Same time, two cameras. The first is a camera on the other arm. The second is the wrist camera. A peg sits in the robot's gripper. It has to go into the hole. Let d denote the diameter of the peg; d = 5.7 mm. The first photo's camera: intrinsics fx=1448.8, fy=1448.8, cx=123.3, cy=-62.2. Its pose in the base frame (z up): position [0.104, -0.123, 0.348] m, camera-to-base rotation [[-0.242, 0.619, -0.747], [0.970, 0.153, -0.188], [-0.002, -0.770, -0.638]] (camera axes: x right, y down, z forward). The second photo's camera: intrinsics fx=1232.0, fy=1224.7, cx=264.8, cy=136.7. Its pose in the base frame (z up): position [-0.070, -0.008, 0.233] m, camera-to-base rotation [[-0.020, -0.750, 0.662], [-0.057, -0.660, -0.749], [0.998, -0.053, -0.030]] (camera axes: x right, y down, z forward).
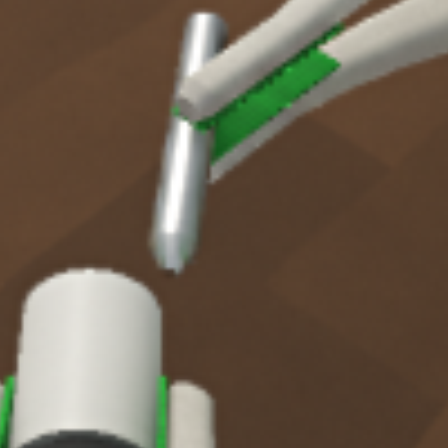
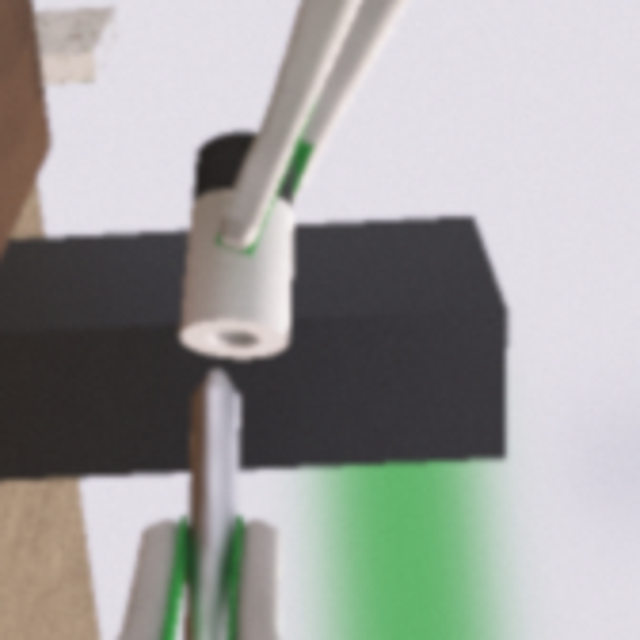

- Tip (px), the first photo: [170, 273]
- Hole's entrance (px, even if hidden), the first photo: [92, 316]
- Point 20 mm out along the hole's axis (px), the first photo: [101, 178]
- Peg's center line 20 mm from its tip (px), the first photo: [190, 139]
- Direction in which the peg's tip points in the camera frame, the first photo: [-0.14, 0.61, -0.78]
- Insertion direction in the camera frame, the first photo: [-0.03, 0.58, -0.82]
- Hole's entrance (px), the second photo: [234, 339]
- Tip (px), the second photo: [217, 372]
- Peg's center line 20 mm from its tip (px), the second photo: [212, 533]
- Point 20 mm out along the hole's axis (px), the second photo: [224, 492]
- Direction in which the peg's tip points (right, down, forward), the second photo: [0.00, -0.81, 0.58]
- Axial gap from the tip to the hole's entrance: 7 mm
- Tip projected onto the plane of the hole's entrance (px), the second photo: [220, 317]
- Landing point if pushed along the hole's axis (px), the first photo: [170, 326]

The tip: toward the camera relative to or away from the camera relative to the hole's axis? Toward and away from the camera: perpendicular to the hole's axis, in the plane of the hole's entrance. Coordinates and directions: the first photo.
Away

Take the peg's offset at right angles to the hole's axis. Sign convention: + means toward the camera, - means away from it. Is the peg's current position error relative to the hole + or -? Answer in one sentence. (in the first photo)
The error is -.

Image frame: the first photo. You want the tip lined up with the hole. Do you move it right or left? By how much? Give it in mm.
8 mm left

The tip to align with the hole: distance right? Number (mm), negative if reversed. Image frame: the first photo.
-8

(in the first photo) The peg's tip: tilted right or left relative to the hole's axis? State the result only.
Left

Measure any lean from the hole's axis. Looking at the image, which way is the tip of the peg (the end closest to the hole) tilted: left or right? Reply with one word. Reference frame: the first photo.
left

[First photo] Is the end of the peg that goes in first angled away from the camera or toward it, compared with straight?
away

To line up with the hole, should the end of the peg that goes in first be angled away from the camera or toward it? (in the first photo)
toward
